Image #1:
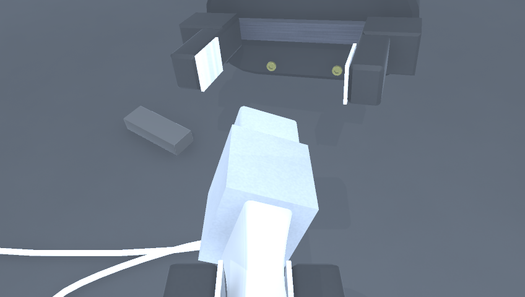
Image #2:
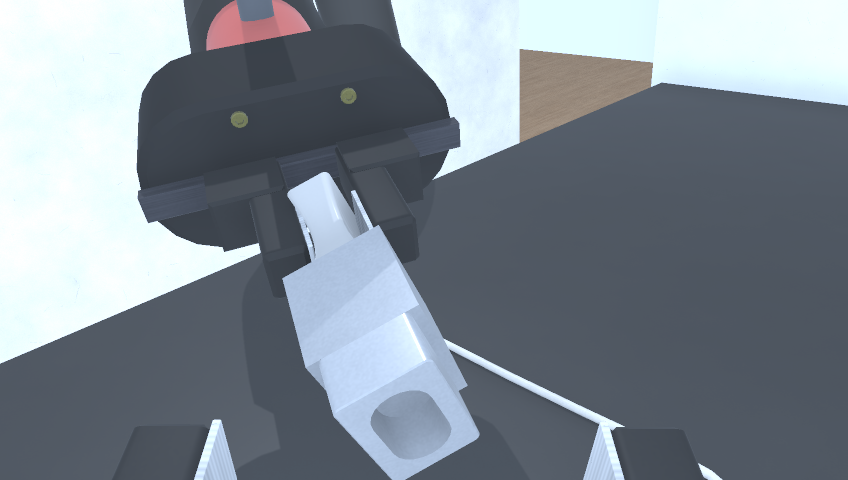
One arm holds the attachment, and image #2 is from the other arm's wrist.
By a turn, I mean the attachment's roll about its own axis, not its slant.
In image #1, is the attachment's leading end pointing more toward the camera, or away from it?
Away

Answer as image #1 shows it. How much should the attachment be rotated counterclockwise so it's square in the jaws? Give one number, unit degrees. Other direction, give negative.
17.7

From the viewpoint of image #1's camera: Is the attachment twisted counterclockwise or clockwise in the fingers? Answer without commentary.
Clockwise

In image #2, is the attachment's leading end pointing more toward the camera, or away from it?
Toward
